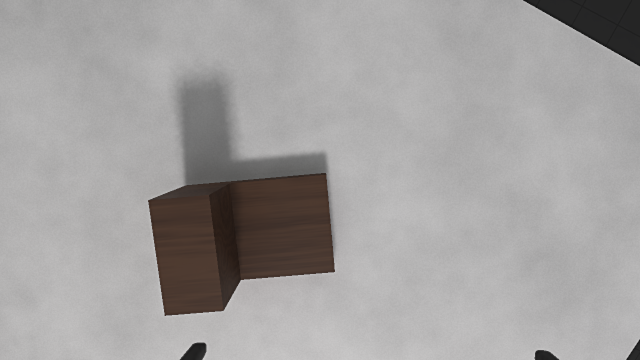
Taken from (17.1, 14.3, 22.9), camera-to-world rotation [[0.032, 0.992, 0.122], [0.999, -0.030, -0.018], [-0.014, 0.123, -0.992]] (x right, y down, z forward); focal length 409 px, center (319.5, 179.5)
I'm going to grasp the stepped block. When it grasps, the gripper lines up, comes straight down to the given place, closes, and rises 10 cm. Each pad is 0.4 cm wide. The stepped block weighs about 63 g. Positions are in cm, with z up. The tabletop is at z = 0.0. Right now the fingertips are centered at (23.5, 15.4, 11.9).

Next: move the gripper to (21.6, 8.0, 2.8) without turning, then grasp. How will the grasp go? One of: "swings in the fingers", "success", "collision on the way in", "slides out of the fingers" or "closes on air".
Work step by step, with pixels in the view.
Open fingertips: (110, 222) and (296, 225)
Their height above the table: 2.8 cm
Way in: clear.
The fingers overlap it by 2.1 cm from their tips.
Width at the pads: 2.7 cm
Once gripped, the pads press on it about 5° from head-on.
Weight: about 63 g
Center of mass: (226, 237), 1.6 cm horizontally from the middle of where it's gripped
The pads can hold that.
Answer: success

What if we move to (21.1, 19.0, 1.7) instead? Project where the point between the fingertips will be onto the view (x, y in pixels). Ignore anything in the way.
(418, 203)

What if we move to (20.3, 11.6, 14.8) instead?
(201, 288)

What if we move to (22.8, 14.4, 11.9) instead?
(334, 330)

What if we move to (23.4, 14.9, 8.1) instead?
(347, 296)

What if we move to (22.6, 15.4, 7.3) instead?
(357, 269)

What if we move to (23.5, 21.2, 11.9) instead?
(576, 347)
